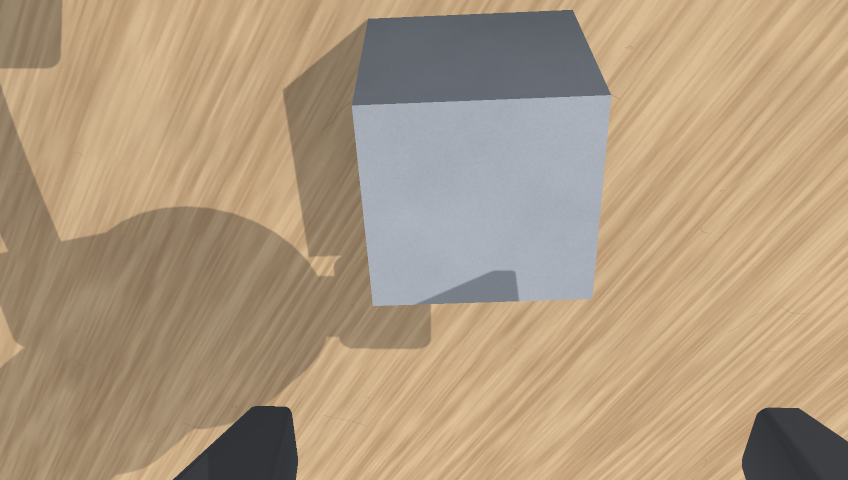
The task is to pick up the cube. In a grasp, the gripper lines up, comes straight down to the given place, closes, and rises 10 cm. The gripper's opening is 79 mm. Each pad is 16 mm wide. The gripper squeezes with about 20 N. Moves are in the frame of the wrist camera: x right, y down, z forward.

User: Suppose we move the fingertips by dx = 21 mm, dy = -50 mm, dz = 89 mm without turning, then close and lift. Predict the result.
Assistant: A finger hits the cube on the way in.
